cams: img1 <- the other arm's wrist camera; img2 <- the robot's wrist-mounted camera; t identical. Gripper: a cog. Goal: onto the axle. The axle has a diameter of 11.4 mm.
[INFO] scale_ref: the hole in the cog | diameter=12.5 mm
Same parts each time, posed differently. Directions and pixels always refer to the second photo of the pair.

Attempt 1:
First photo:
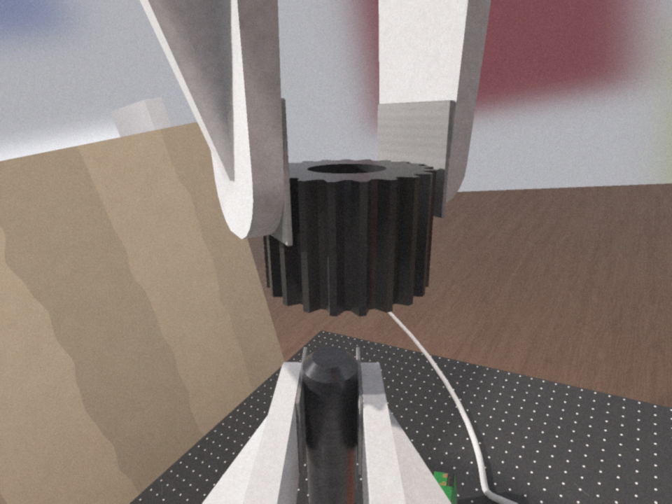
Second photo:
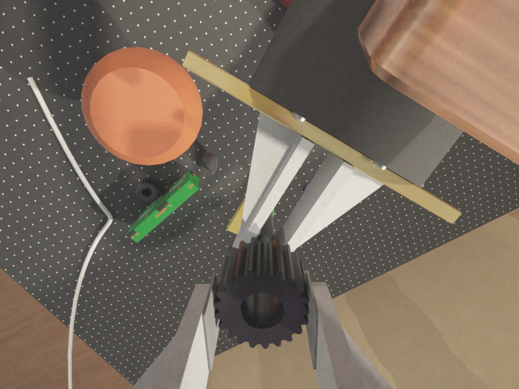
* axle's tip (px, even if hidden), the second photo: (262, 258)
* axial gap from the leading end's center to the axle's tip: 19.8 mm

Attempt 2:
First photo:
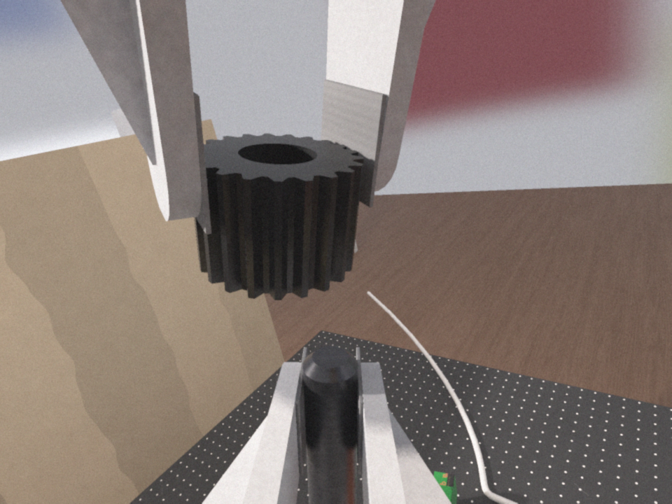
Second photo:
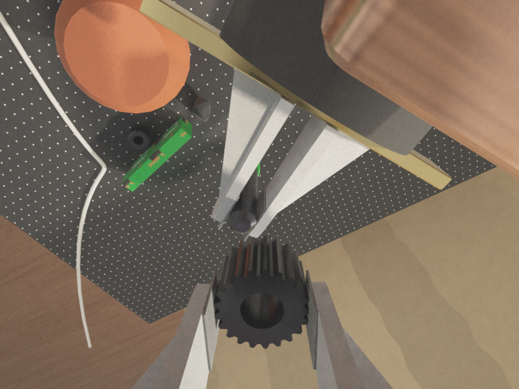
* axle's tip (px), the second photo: (241, 224)
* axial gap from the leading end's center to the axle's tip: 22.2 mm

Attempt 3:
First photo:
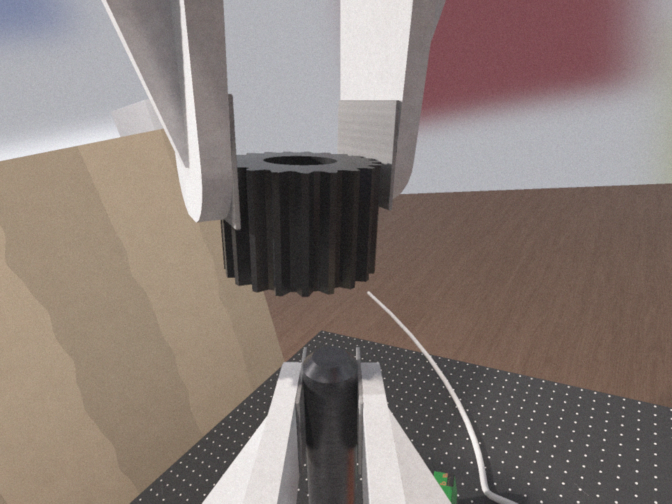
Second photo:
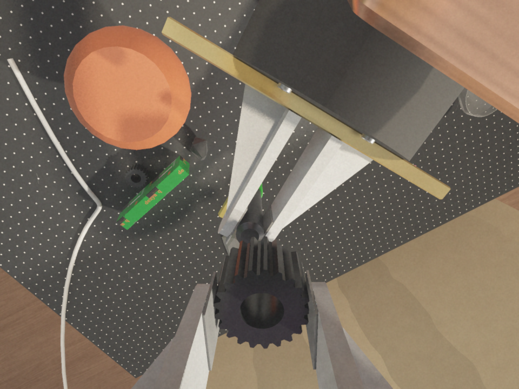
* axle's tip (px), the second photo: (249, 236)
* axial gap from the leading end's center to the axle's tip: 20.4 mm

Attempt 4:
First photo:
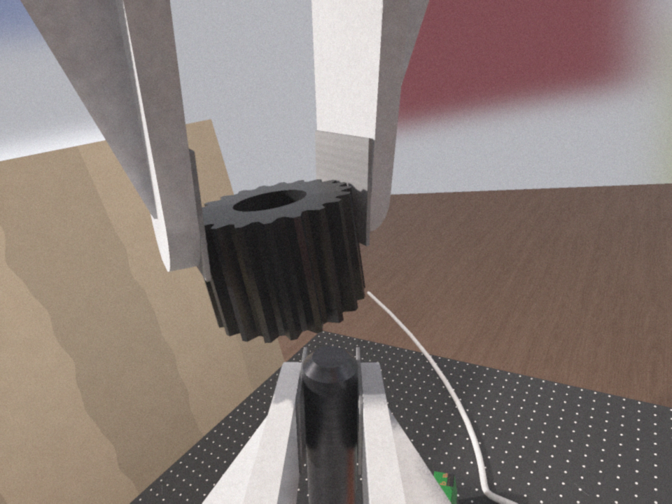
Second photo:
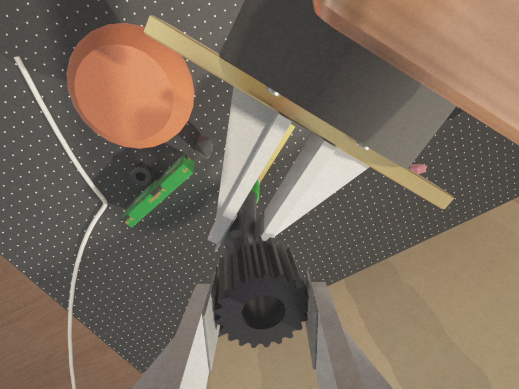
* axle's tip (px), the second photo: (238, 245)
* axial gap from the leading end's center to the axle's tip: 14.5 mm

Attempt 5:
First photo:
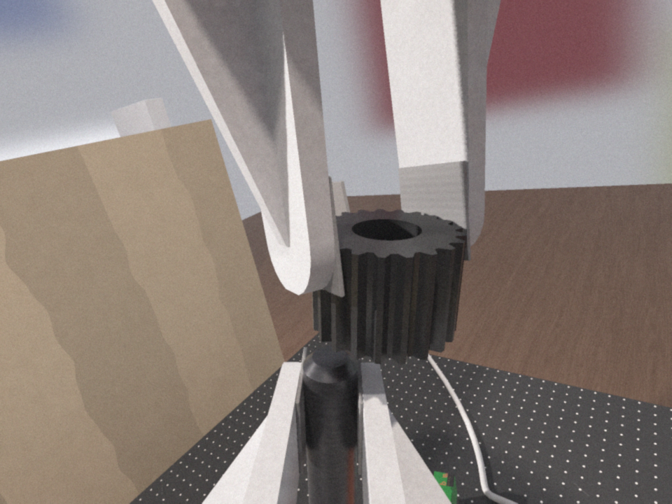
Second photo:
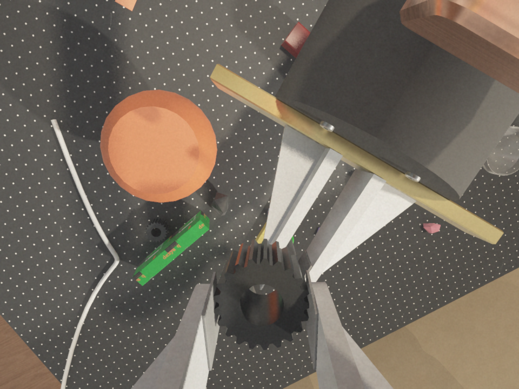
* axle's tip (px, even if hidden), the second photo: (287, 281)
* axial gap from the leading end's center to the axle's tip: 8.2 mm
